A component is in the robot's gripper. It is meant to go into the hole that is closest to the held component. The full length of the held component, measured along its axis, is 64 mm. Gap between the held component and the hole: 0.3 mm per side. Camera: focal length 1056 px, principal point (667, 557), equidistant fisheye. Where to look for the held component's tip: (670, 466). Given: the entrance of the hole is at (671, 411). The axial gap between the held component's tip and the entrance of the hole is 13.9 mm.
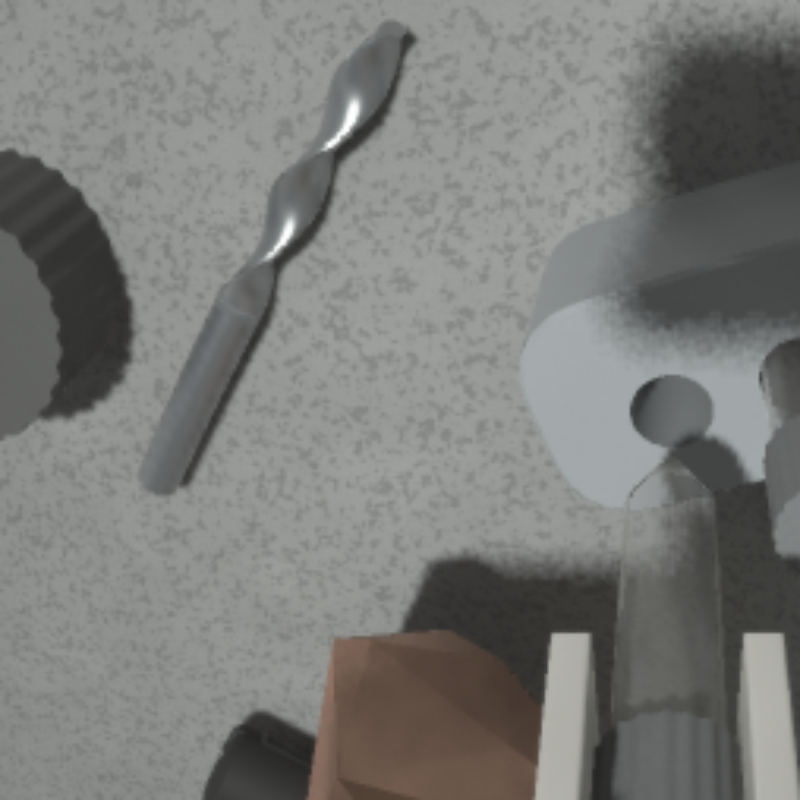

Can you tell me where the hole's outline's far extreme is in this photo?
(672, 447)
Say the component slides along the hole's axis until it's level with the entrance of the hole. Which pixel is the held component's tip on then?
(670, 412)
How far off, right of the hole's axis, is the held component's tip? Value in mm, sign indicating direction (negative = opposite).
-0.2
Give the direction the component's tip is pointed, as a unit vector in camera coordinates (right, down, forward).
[0.01, -0.61, 0.79]
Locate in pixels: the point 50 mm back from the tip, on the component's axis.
(668, 767)
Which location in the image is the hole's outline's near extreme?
(671, 374)
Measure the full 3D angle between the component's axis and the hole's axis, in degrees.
0°
